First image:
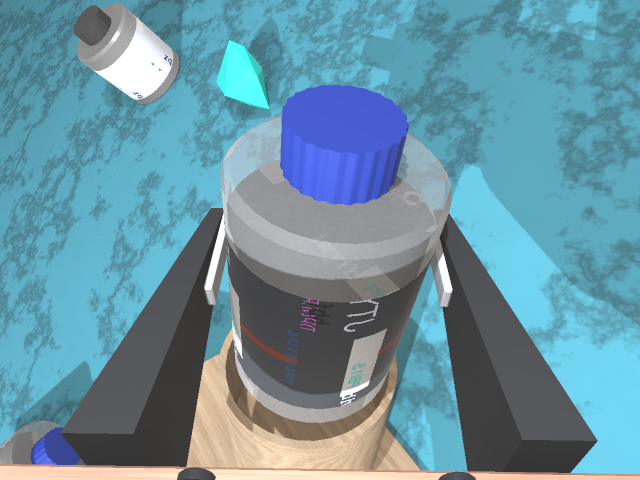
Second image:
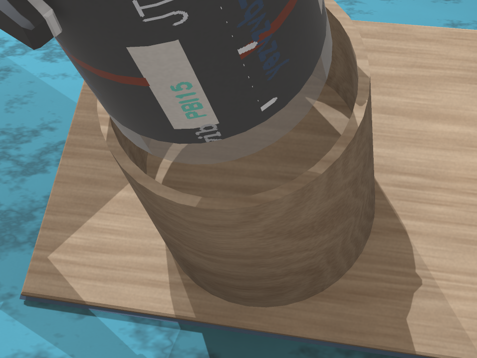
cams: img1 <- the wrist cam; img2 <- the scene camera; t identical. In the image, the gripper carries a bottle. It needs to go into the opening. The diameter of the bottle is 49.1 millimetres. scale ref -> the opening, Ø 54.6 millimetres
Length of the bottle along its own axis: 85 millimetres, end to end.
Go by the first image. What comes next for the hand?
Tilt the bottle's tail end 3° to the left and 3° away from the viewer, pivoting on its leading end. Then slide it straight in.
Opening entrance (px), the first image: (308, 360)
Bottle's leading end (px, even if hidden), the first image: (312, 350)
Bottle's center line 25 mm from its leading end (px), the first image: (319, 303)
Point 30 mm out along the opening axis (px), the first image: (310, 302)
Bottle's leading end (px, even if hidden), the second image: (216, 62)
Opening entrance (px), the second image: (230, 82)
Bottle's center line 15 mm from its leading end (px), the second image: (198, 21)
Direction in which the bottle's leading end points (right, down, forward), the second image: [0.21, 0.42, 0.88]
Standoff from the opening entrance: 0.008 m
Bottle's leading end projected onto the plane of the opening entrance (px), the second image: (222, 81)
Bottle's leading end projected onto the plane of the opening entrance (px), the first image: (311, 363)
